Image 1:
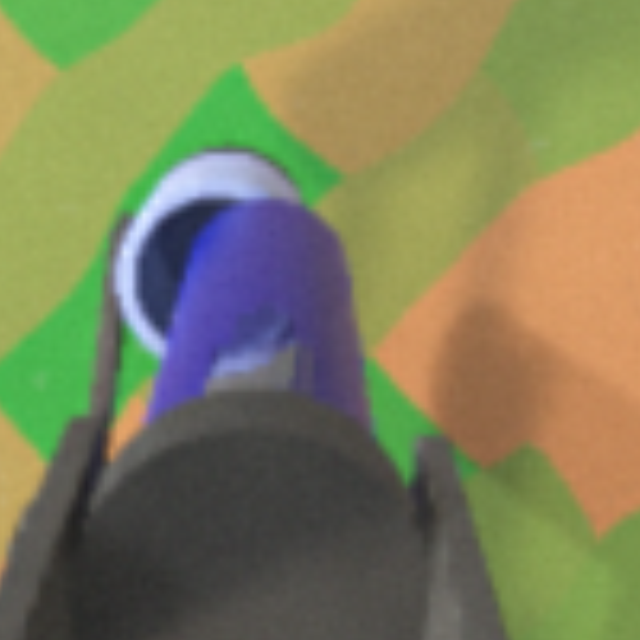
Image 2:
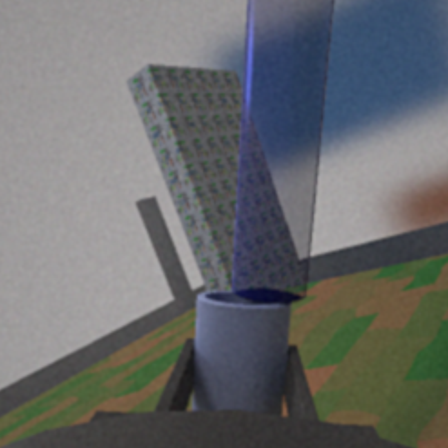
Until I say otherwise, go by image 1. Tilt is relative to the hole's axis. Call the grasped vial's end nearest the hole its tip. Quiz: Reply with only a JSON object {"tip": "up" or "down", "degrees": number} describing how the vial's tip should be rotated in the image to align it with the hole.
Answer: {"tip": "down", "degrees": 4}
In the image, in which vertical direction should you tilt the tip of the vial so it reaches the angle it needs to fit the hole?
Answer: Down
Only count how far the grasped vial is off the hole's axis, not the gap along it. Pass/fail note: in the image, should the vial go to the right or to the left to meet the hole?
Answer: To the left
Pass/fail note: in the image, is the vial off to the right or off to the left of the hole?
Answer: Off to the right
